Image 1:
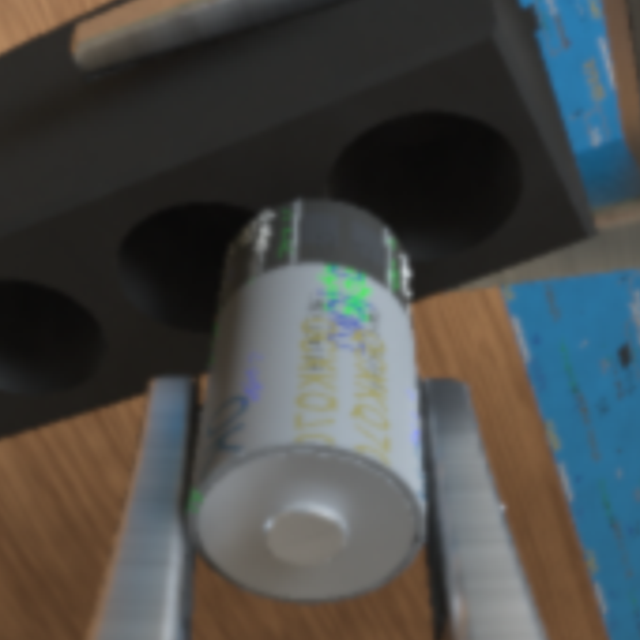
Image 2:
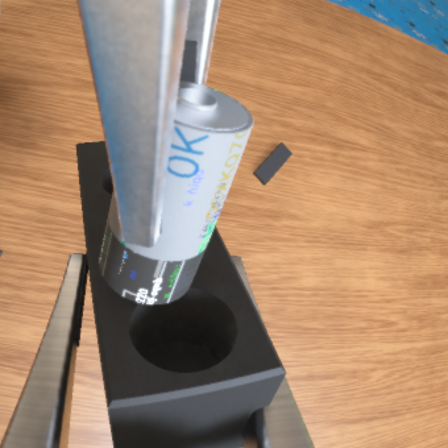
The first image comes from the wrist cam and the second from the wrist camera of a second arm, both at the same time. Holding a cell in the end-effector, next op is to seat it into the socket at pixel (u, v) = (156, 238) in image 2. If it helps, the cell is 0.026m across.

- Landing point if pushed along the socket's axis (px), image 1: (315, 264)
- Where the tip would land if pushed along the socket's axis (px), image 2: (145, 274)
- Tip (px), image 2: (146, 268)
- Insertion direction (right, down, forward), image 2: [0.00, 0.86, 0.52]
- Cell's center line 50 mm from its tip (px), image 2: (195, 102)
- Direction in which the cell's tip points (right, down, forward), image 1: [0.04, -0.43, 0.90]
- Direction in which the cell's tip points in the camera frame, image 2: [-0.20, 0.84, 0.51]
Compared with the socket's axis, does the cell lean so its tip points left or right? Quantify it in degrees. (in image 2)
Left, 11.5°
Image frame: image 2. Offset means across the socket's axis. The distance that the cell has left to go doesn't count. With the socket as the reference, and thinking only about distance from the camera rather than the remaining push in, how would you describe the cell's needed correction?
Further from the camera
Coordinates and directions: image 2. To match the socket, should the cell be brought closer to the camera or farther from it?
Farther
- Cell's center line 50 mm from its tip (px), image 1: (305, 530)
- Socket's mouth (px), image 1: (208, 271)
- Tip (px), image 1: (316, 276)
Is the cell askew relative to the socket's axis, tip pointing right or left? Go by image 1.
Right
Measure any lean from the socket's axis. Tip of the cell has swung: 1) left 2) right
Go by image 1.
2
